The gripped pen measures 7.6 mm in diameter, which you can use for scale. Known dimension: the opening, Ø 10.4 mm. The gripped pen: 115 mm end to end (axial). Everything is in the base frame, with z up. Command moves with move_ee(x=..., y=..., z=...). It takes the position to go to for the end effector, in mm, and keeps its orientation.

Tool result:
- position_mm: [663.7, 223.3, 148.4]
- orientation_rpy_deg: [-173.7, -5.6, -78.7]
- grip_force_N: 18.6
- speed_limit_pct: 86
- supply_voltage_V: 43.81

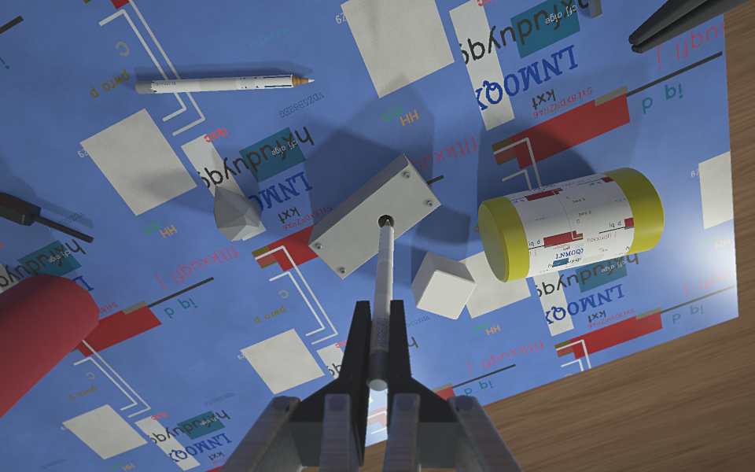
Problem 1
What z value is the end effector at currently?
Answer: 148.4 mm
